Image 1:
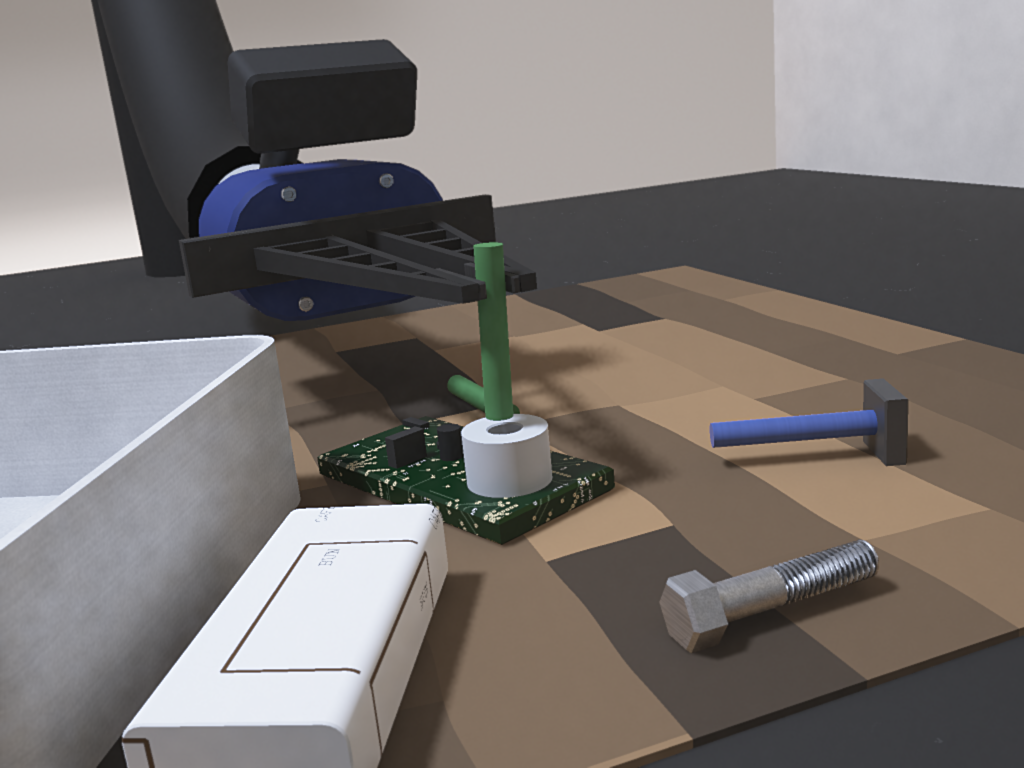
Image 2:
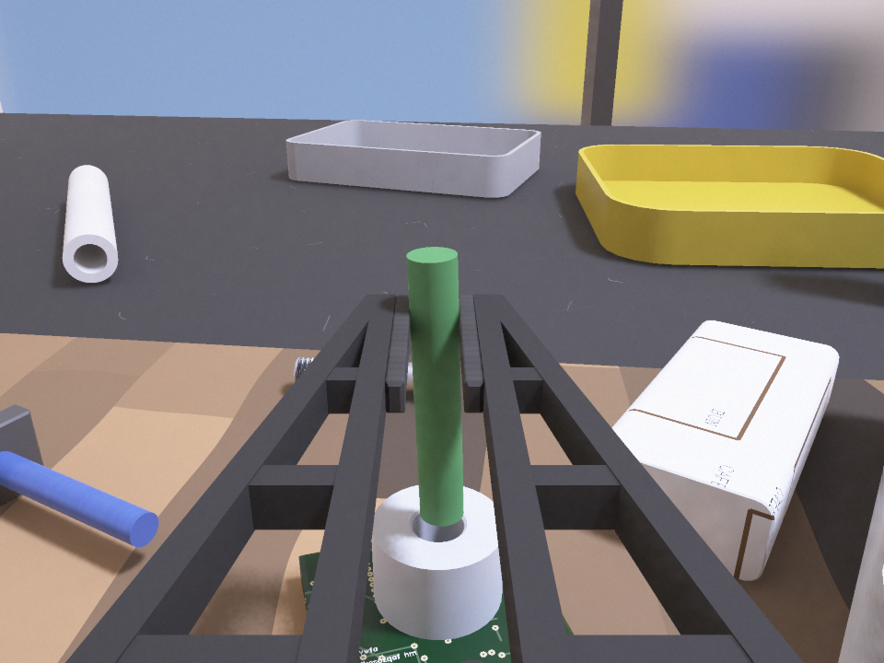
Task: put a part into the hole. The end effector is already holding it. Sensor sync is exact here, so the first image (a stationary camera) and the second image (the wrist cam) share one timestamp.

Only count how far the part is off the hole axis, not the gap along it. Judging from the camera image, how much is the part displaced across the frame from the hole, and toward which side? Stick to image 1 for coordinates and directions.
1.0 mm toward the left
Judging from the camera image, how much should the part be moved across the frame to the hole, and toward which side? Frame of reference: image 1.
1.0 mm toward the right
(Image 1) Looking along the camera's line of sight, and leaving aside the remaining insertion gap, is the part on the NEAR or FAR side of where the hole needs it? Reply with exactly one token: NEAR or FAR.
FAR
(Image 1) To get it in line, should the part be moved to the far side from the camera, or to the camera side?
To the camera side, 0.7 mm.
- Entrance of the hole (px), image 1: (504, 428)
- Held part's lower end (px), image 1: (499, 416)
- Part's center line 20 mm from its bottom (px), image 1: (494, 339)
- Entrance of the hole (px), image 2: (438, 523)
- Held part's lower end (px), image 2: (441, 512)
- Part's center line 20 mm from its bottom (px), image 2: (437, 404)
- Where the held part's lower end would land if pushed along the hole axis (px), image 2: (441, 527)
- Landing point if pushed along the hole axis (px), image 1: (500, 427)
